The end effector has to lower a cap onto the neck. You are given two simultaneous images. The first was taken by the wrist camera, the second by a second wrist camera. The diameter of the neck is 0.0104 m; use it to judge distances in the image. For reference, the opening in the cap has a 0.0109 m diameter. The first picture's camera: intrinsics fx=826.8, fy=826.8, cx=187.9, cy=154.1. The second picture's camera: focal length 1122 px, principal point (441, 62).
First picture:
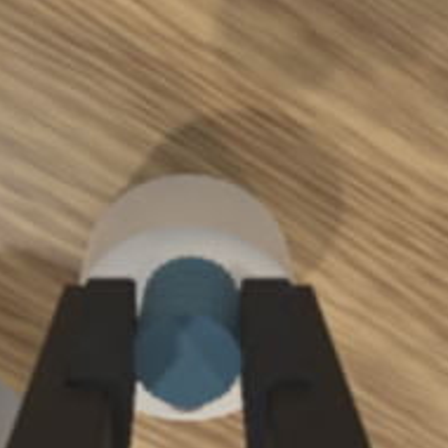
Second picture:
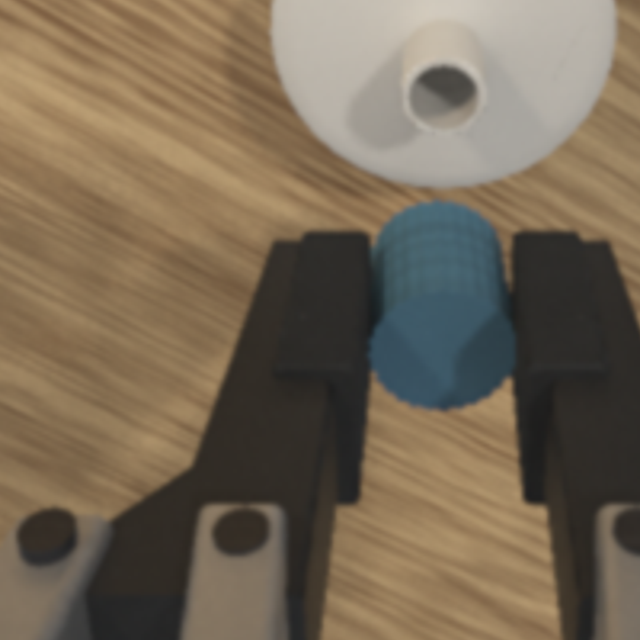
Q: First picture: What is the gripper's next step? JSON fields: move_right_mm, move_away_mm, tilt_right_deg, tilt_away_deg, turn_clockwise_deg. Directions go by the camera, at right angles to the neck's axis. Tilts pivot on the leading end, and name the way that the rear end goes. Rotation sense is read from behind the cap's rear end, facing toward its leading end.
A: {"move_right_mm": -0.9, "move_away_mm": 21.3, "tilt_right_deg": 2, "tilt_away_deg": 2, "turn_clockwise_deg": 0}
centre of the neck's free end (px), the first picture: (186, 393)
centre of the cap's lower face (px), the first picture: (191, 298)
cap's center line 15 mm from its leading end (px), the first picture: (187, 348)
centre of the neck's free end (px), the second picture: (443, 97)
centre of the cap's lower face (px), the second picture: (437, 257)
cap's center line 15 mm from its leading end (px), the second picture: (442, 332)
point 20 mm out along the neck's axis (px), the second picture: (444, 176)
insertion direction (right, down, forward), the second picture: [0.00, -0.38, 0.92]
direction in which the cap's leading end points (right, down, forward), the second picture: [-0.04, -0.41, 0.91]
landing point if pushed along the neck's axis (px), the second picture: (437, 250)
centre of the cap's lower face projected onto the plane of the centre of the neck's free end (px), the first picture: (191, 293)
